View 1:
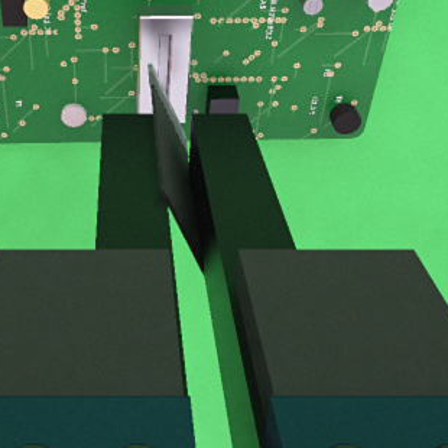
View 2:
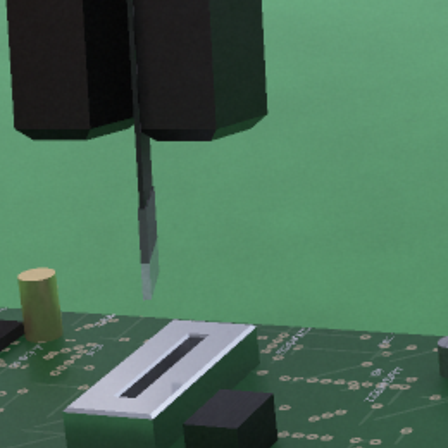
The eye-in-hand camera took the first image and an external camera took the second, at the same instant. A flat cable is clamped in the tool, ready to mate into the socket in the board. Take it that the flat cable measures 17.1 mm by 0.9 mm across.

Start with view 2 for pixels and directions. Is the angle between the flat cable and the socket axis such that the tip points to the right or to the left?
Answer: Left
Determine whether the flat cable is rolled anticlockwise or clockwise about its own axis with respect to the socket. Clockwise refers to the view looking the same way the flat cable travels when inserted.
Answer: Anticlockwise
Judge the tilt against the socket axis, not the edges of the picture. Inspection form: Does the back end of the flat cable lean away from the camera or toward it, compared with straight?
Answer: The back end leans 9° away from the camera.
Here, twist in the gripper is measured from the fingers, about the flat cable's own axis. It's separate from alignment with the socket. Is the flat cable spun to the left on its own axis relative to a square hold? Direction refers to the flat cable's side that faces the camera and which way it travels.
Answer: No
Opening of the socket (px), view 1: (164, 73)
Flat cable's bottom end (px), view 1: (166, 99)
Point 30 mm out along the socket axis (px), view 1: (177, 166)
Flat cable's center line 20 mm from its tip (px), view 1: (173, 149)
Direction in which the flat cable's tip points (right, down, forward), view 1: [0.00, -0.43, 0.90]
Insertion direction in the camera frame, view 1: [-0.03, -0.57, 0.82]
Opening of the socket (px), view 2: (162, 364)
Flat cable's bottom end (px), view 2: (151, 285)
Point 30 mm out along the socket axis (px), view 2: (133, 110)
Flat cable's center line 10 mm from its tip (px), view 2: (146, 197)
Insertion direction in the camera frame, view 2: [0.09, 0.96, 0.26]
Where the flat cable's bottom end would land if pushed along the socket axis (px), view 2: (160, 364)
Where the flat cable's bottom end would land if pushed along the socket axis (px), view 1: (163, 73)
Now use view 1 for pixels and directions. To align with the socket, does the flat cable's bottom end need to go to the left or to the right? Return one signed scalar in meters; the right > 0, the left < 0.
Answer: +0.0003
